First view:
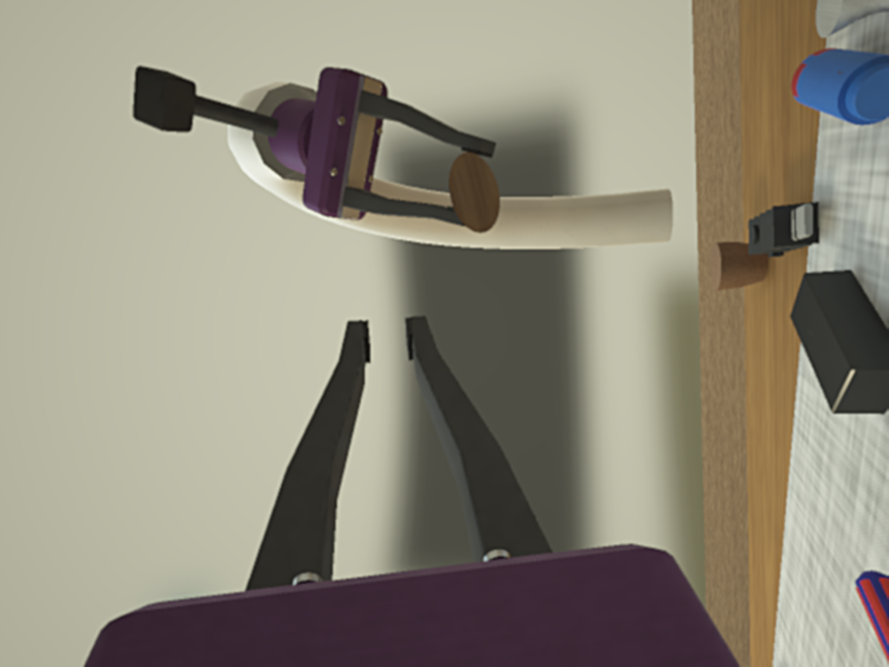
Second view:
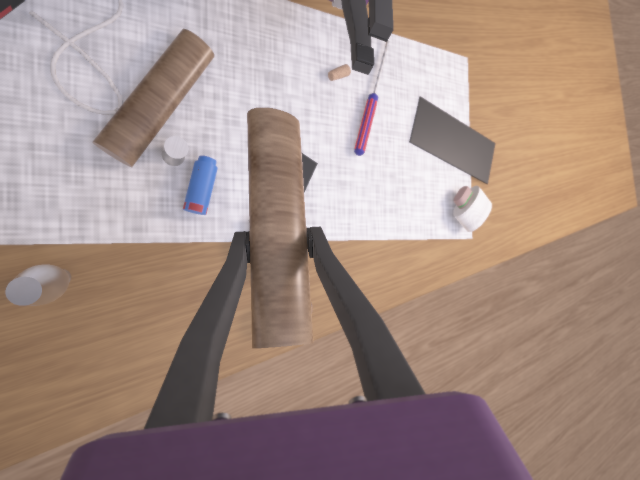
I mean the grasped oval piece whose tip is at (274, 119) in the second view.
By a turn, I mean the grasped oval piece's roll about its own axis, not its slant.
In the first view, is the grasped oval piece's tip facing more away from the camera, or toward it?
toward
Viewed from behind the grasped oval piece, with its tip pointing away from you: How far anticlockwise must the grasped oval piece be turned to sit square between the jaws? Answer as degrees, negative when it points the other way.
30
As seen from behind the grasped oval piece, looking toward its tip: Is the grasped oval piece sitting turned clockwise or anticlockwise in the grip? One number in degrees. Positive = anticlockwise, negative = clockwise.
-30
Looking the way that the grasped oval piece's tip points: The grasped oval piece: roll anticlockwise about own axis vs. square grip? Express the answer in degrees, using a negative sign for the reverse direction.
-30
